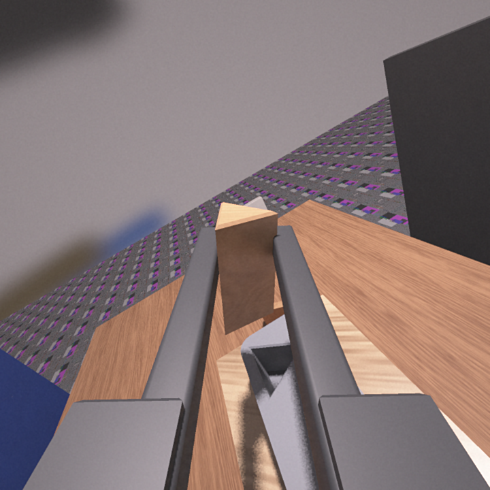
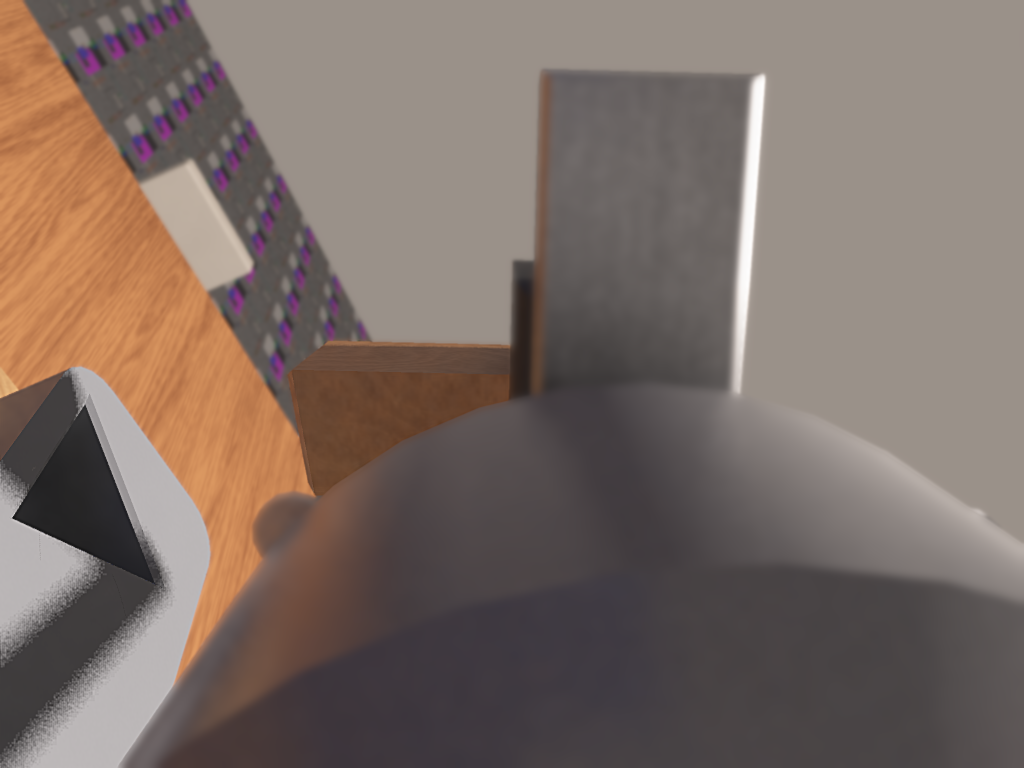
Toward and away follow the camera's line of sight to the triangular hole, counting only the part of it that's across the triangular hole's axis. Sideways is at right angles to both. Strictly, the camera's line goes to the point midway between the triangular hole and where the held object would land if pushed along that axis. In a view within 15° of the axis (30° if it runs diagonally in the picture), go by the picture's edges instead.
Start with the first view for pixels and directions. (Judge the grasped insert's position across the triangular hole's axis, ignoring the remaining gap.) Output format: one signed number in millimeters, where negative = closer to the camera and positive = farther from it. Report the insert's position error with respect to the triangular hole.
3
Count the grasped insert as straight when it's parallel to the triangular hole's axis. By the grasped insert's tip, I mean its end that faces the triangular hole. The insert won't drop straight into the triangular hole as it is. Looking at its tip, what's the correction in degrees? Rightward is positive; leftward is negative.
+22.2°
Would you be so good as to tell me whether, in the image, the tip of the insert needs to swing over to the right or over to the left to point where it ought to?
It needs to swing 22.2° over to the right.
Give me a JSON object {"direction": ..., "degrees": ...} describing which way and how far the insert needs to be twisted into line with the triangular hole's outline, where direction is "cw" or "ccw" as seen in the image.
{"direction": "ccw", "degrees": 17.2}
